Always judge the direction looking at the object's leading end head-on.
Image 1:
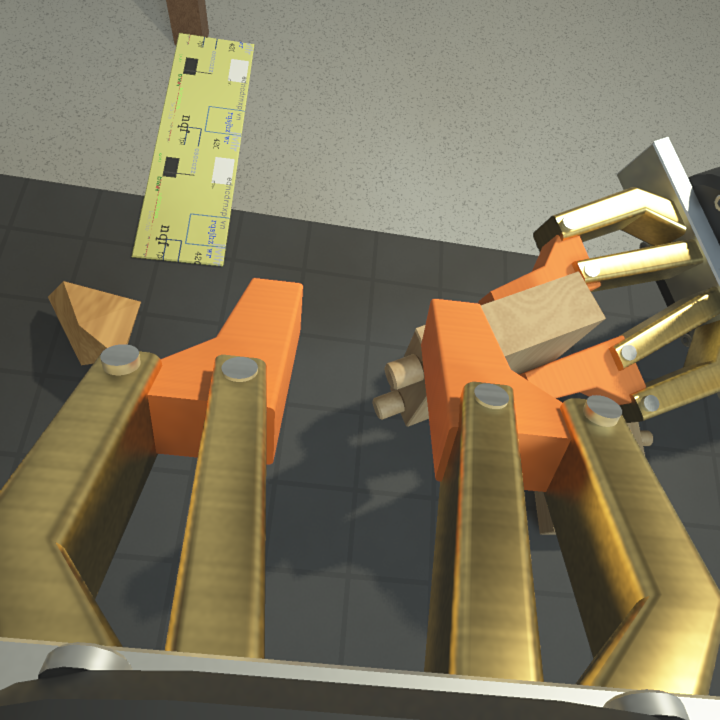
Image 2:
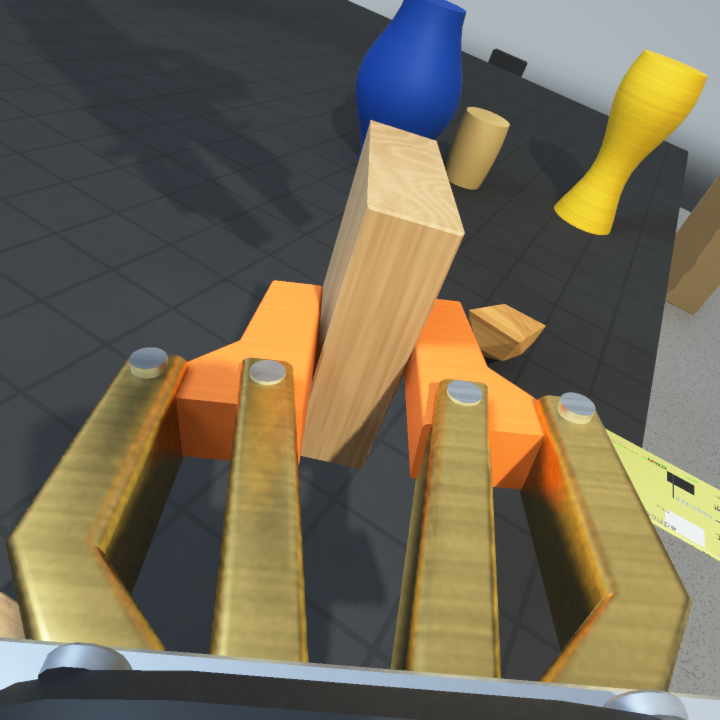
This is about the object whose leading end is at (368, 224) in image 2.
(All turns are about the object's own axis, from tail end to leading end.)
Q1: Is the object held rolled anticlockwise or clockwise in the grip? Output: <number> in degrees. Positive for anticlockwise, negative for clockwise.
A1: +10
